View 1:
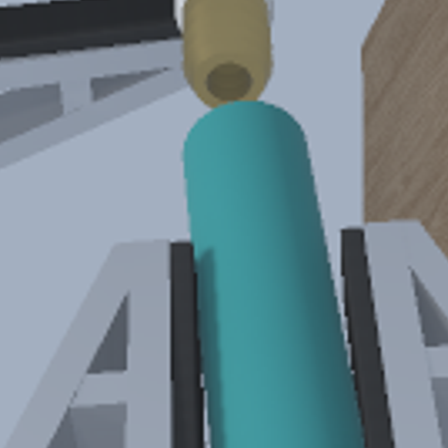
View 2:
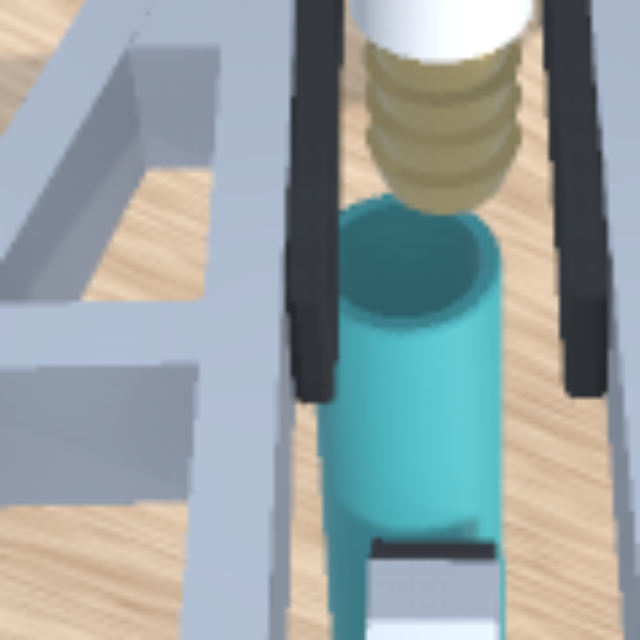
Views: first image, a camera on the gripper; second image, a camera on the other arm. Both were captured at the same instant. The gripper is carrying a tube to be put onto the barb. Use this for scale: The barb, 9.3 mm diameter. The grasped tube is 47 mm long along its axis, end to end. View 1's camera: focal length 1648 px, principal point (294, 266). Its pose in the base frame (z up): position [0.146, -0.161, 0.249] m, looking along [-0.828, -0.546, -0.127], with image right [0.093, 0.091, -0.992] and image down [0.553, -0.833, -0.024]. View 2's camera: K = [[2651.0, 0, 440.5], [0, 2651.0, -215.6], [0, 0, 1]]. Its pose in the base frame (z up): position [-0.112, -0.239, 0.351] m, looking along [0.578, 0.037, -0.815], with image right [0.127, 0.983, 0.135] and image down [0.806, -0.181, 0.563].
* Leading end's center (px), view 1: (245, 151)
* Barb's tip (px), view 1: (229, 82)
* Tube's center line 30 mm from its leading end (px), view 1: (275, 361)
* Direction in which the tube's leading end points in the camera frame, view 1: [-0.11, -0.64, 0.76]
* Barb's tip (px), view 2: (444, 173)
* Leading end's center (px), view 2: (403, 259)
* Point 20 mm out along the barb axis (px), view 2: (448, 407)
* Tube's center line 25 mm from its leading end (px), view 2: (413, 518)
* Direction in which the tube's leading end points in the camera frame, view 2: [-0.02, -0.81, -0.59]
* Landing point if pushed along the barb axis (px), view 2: (401, 160)
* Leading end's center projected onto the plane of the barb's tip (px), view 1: (241, 103)

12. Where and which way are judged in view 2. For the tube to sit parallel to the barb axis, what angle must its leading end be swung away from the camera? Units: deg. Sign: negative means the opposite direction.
+3

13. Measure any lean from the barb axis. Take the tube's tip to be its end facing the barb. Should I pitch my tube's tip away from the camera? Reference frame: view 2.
Yes.

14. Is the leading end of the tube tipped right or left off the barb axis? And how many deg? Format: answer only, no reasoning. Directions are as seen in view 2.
0°

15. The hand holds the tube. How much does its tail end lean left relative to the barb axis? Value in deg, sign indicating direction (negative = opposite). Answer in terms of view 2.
0

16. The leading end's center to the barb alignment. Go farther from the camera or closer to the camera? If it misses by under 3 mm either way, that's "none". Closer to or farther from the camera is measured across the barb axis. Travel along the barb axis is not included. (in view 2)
none

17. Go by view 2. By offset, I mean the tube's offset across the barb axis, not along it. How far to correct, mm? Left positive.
-2.6 mm

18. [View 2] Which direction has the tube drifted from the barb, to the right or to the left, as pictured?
It has drifted to the left.
